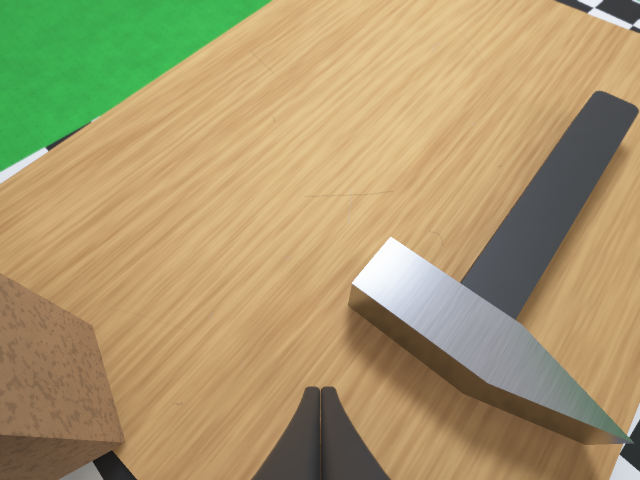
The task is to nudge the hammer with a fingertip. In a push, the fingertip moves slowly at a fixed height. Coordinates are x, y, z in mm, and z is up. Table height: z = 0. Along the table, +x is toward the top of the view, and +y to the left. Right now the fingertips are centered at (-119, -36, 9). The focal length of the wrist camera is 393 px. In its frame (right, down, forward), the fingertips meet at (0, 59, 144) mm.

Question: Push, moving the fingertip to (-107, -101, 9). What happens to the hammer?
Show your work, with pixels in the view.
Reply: The push goes from (320, 400) to (488, 368).
In the view, it goes mostly right.
The center of mass is at (463, 318). Projected to the push's height, it's at (460, 321).
The push's line passes below the center of mass.
Pushing right, below the center of mass, turns it counterclockwise.
Answer: It slides, and turns counterclockwise by about 20° (seen from above).

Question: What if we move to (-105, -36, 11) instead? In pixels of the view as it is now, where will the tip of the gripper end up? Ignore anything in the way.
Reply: (319, 359)
